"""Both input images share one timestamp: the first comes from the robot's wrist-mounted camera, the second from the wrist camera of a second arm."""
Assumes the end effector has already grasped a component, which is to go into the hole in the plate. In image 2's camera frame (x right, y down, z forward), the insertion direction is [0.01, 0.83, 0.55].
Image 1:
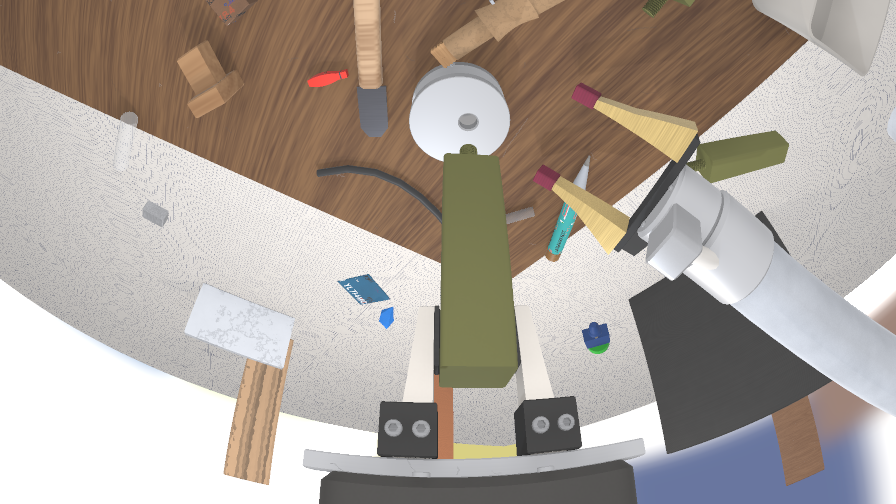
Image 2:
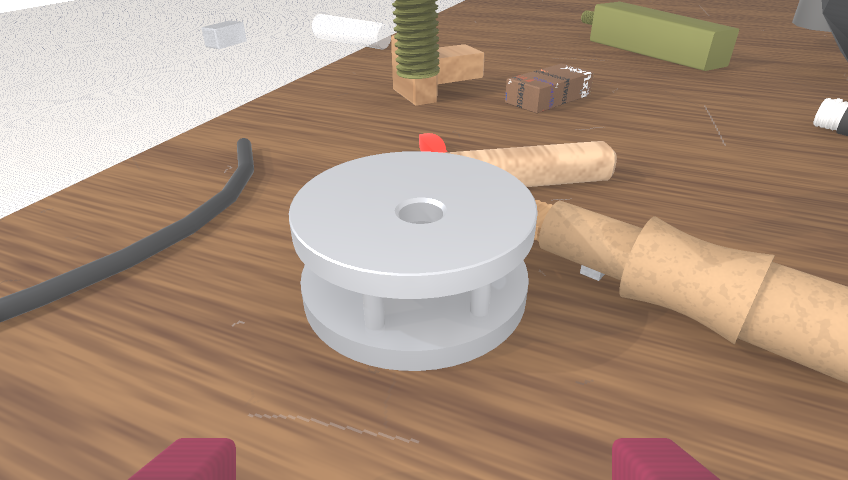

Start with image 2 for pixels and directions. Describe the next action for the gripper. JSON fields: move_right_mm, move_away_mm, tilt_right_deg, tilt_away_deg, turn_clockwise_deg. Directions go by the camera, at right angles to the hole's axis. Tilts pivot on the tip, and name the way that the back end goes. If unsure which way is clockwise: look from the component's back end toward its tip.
{"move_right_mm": 0.2, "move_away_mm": -2.0, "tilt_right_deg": 2, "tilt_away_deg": -1, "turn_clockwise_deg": 0}
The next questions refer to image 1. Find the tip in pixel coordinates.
x=468, y=150
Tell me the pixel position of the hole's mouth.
x=468, y=122
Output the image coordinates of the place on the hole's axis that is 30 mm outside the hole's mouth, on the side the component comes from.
x=471, y=147
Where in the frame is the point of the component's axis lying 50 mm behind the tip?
x=471, y=213
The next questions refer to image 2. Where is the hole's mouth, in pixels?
x=420, y=210
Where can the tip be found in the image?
x=418, y=73
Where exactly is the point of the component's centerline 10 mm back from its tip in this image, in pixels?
x=416, y=25
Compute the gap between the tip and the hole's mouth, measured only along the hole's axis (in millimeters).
34.1 mm
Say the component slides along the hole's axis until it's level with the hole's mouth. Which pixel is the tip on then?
x=419, y=206
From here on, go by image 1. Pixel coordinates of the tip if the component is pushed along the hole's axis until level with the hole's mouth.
x=465, y=122
